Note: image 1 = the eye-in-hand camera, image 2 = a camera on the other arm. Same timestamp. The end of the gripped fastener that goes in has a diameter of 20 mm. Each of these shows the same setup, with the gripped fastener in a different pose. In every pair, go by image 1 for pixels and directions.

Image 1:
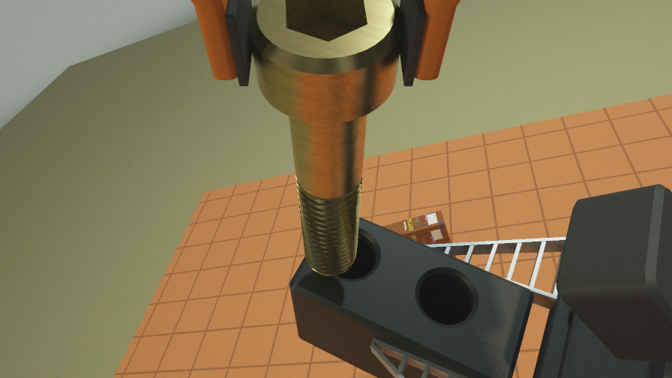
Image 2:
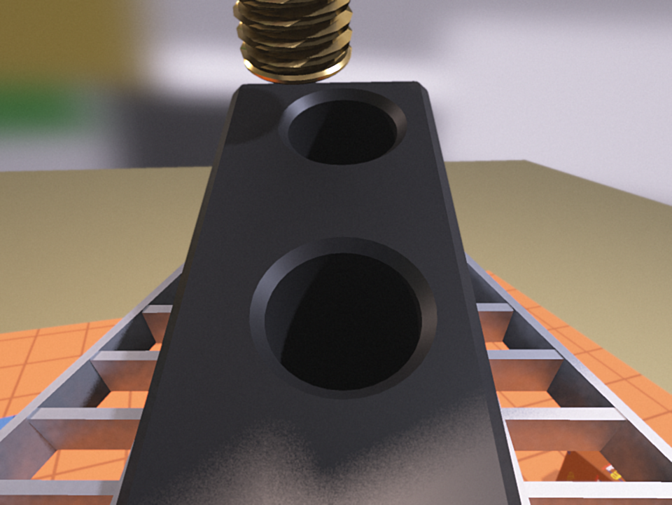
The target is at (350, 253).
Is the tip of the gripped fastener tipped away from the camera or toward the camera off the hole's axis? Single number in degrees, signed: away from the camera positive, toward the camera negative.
0
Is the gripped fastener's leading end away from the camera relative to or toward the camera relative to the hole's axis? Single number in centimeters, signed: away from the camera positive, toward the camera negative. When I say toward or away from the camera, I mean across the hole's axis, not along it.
-0.53
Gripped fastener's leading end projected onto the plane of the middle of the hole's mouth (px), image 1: (330, 264)
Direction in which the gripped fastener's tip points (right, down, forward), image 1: [0.00, 0.55, 0.83]

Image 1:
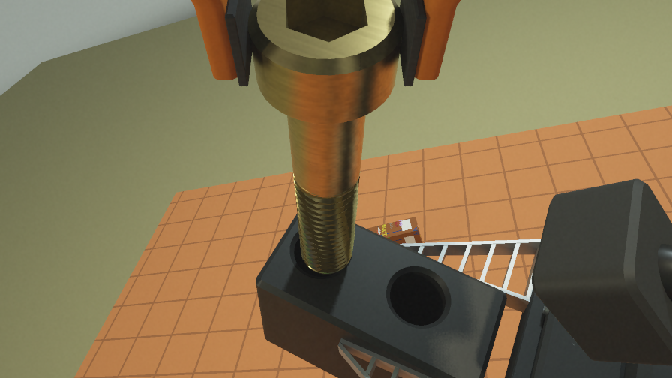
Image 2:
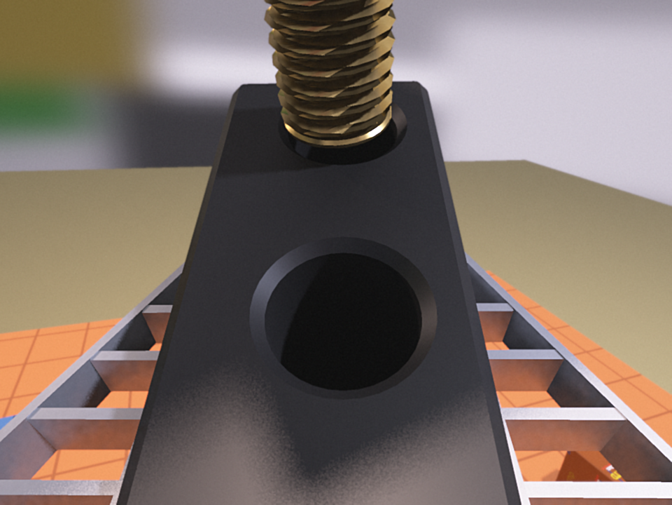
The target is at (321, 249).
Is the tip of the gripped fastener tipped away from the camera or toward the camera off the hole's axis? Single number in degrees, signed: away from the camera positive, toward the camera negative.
+1
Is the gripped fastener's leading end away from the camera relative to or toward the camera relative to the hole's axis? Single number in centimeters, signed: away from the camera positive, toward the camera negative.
-0.18
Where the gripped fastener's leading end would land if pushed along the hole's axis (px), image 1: (326, 254)
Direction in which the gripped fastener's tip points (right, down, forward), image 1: [-0.01, 0.54, 0.84]

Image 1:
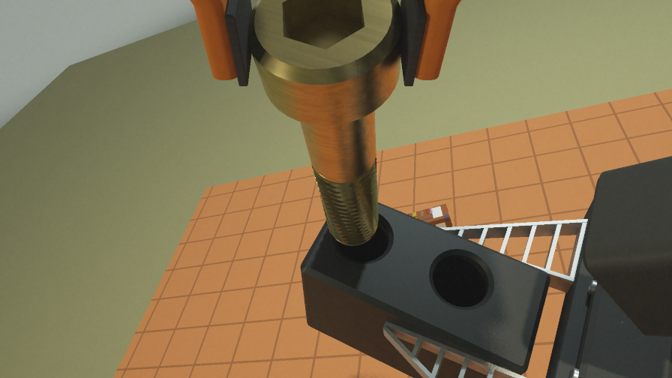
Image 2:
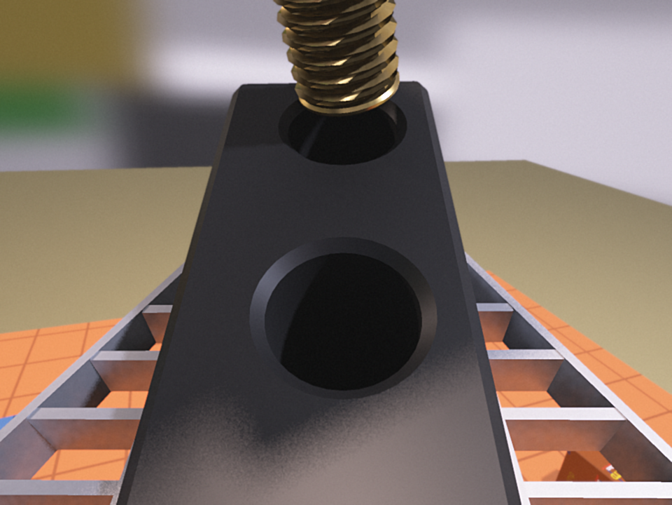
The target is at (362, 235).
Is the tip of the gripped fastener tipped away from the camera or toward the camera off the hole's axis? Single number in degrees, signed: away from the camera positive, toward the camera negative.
+7
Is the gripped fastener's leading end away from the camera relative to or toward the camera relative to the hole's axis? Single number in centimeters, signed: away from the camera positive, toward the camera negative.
+0.28
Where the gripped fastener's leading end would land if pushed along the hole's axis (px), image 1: (352, 228)
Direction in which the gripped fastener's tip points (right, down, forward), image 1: [0.09, 0.44, 0.89]

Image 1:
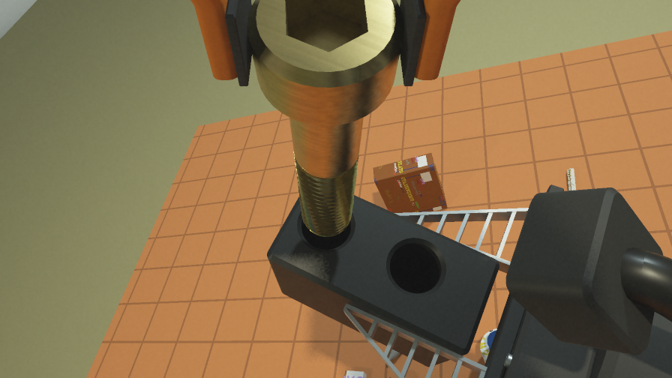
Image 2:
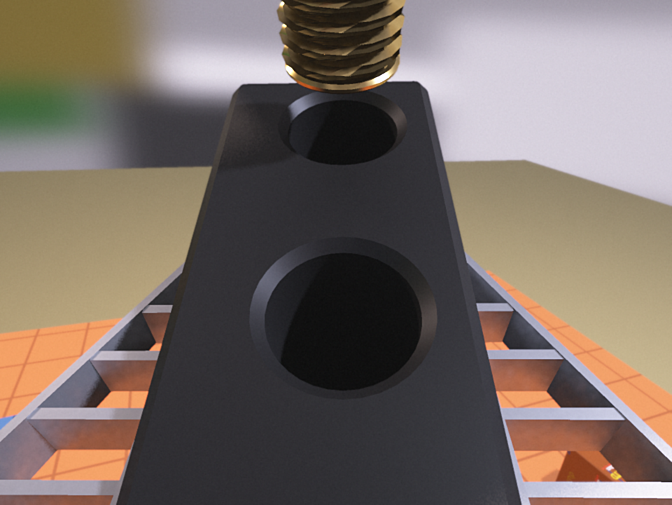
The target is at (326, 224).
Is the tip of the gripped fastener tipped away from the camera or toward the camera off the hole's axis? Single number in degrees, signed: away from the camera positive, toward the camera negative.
0
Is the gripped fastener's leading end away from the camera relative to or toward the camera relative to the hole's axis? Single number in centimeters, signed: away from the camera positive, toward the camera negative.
-0.01
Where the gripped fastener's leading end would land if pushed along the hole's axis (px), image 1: (326, 224)
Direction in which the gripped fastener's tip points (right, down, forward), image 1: [-0.01, 0.41, 0.91]

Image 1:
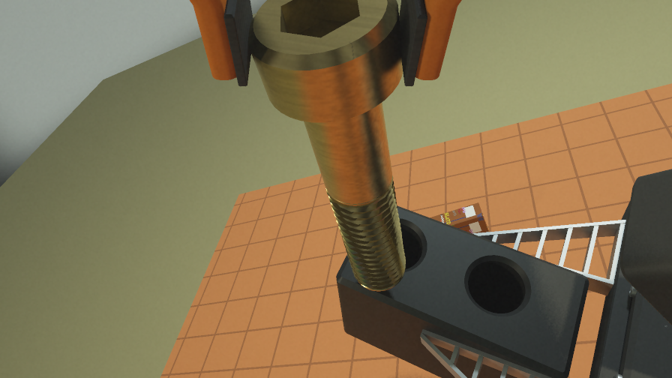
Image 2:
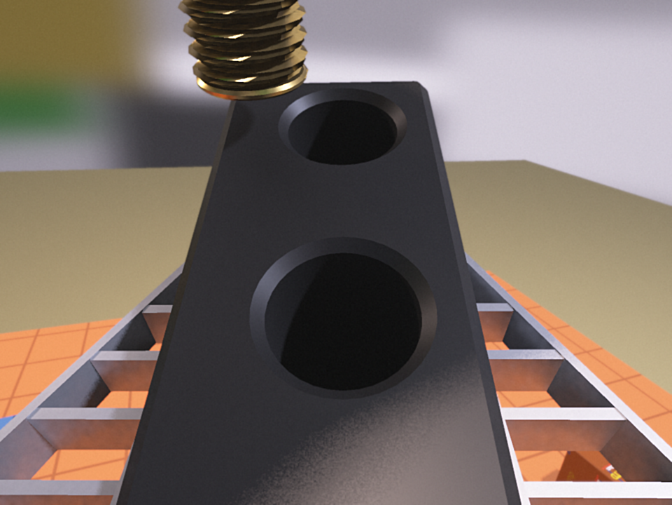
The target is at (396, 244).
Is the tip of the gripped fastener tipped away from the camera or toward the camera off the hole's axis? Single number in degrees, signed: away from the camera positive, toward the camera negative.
-4
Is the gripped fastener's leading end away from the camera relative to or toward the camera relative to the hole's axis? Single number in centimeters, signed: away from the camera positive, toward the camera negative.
-1.46
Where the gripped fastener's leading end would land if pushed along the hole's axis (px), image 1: (379, 277)
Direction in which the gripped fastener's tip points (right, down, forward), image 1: [0.18, 0.60, 0.78]

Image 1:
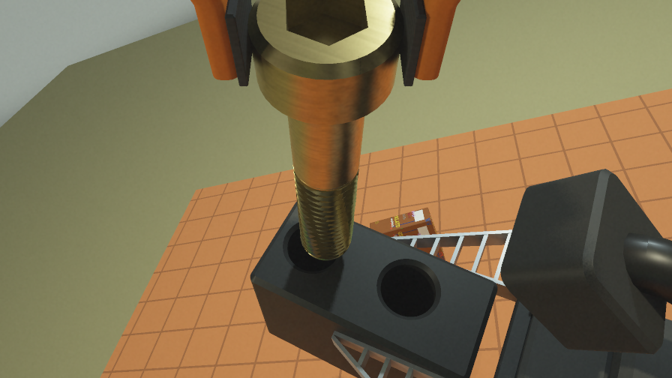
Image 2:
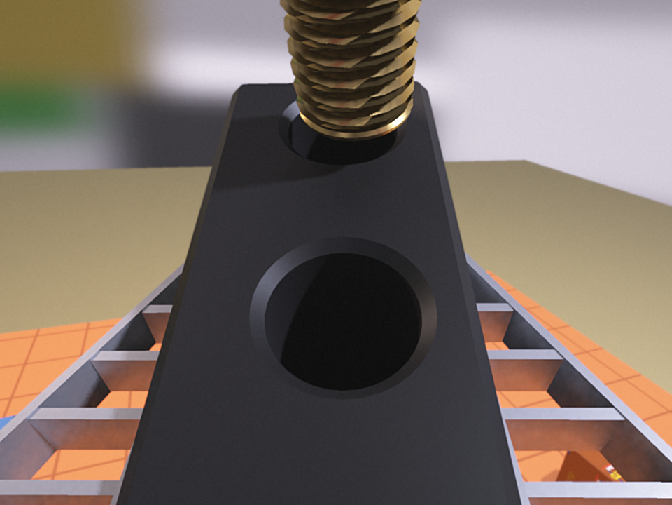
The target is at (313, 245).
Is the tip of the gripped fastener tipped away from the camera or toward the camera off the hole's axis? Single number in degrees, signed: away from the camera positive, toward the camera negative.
+3
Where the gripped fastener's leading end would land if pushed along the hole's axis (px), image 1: (326, 245)
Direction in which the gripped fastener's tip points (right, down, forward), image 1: [-0.02, 0.50, 0.87]
